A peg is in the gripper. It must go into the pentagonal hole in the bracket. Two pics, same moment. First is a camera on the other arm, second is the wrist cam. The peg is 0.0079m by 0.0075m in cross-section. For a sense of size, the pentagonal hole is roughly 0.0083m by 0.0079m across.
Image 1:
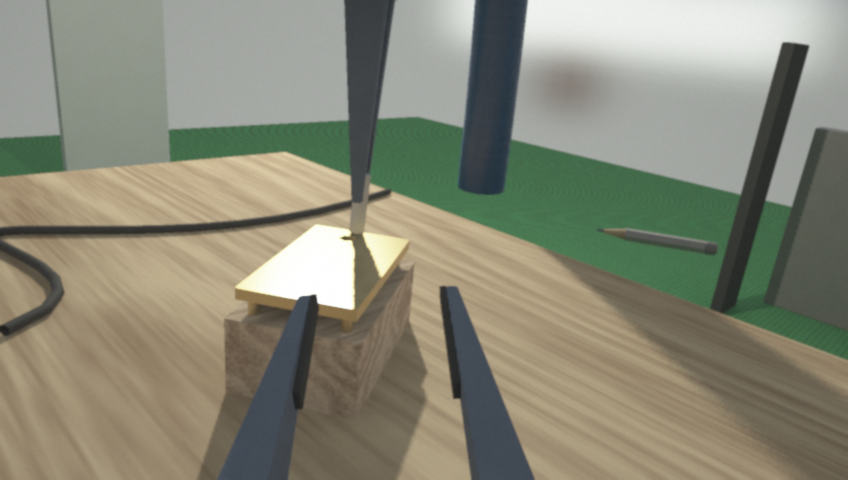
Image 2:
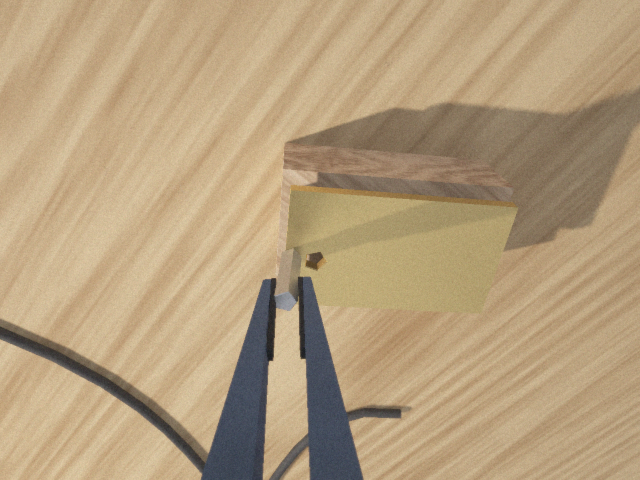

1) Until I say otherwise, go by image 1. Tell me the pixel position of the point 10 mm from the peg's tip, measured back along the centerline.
(358,213)
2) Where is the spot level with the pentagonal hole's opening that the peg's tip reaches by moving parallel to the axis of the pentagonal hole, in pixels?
(356,233)
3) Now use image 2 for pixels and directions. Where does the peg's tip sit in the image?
(291,256)
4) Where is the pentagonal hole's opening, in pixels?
(315,261)
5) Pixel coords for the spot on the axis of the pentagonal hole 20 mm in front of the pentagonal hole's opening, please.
(317,291)
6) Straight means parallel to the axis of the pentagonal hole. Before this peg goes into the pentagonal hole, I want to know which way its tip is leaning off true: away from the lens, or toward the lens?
Away from the lens
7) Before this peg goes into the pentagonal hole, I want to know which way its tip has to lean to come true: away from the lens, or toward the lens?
Toward the lens
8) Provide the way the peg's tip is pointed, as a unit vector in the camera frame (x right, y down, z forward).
[0.00, -0.44, 0.90]
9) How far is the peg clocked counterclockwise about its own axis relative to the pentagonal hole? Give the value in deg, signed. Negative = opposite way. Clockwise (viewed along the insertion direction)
8
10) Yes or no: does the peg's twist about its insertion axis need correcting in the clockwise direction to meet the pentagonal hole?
Yes
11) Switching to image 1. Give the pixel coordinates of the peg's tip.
(356,232)
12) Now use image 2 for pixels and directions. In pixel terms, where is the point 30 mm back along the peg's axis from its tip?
(285,300)
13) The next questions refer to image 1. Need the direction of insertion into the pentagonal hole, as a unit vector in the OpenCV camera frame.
[-0.09, 0.94, 0.33]
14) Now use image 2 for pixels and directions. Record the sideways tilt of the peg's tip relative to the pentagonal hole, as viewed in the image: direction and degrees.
Right, 3°
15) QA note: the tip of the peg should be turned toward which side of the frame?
Left
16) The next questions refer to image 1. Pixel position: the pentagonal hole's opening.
(347,238)
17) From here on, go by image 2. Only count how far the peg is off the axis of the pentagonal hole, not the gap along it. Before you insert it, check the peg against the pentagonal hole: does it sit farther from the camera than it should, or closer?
Closer
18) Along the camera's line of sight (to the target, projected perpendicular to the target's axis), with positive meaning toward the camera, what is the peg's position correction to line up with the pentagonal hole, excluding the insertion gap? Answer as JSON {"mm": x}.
{"mm": -2.8}
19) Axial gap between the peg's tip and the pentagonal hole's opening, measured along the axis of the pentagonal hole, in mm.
0.4 mm
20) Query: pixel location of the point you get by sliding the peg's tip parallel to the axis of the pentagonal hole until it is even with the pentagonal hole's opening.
(291,256)
